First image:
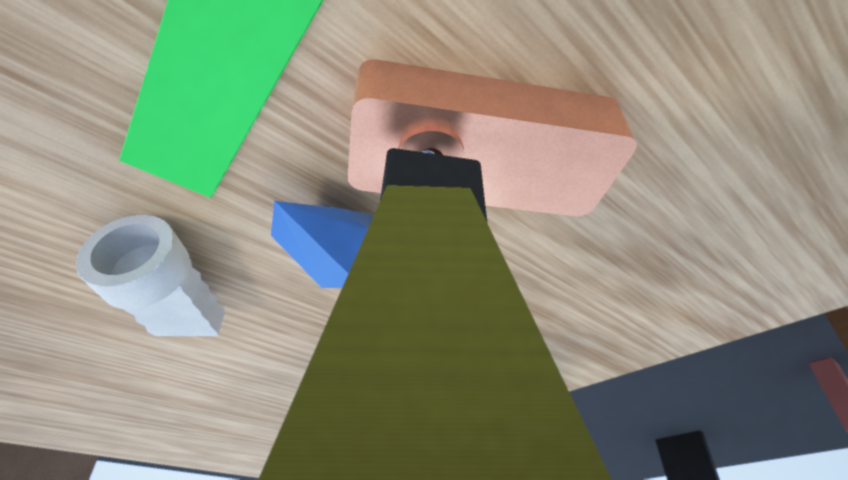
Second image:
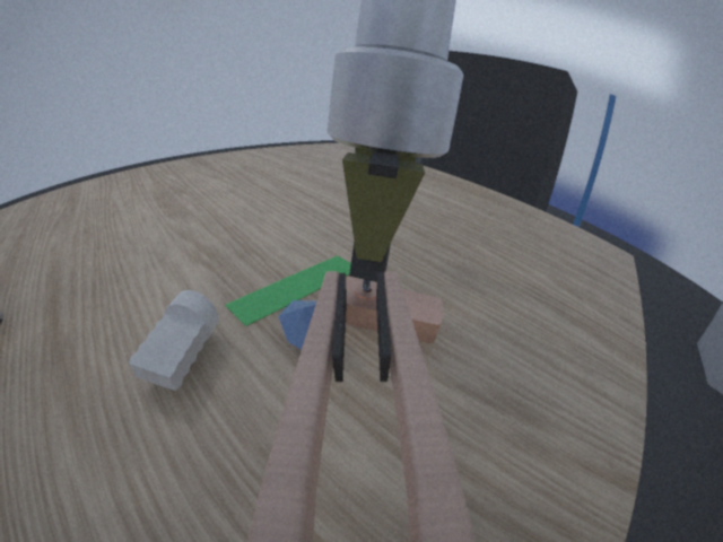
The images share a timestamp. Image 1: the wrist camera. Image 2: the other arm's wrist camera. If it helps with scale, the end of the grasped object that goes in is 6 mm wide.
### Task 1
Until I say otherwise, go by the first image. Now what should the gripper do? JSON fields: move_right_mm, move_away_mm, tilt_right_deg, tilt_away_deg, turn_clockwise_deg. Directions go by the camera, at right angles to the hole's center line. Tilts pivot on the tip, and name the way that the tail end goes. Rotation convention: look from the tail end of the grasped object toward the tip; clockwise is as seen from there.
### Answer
{"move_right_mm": 1.3, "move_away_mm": 0.1, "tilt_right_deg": 0, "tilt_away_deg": 5, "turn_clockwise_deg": 0}
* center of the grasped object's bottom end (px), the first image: [426, 158]
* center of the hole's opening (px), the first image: [431, 157]
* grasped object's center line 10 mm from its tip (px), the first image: [426, 181]
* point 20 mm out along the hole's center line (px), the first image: [431, 210]
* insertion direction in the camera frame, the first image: [0.00, -0.79, 0.61]
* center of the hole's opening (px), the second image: [367, 289]
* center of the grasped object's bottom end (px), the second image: [365, 289]
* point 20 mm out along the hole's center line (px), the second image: [371, 266]
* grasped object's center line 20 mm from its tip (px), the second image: [369, 264]
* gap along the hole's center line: 0 mm
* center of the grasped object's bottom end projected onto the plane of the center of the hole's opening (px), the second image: [365, 289]
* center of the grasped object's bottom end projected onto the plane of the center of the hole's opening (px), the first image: [426, 157]
